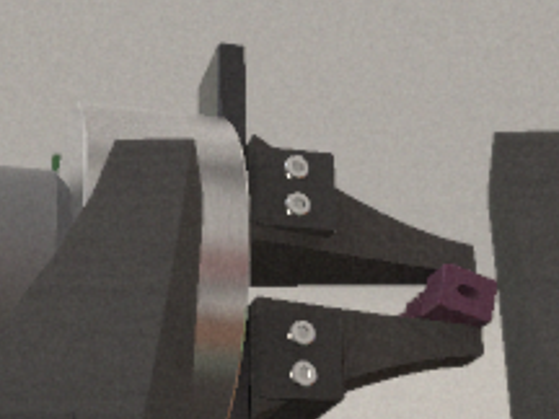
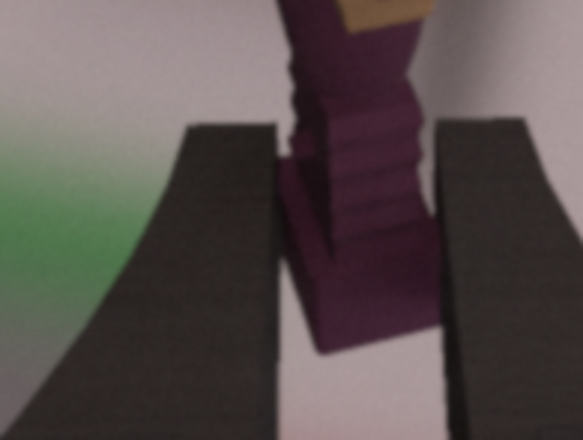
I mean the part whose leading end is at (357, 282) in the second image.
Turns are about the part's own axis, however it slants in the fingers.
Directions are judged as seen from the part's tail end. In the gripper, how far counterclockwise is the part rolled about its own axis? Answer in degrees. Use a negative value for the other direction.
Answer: 16

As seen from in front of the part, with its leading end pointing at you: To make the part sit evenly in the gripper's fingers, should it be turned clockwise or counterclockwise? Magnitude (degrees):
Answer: 16° counterclockwise

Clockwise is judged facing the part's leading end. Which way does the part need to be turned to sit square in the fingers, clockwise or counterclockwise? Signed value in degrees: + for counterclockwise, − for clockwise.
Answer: 16

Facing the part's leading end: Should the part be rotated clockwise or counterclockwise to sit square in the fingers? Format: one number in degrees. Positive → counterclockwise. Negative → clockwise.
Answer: 16
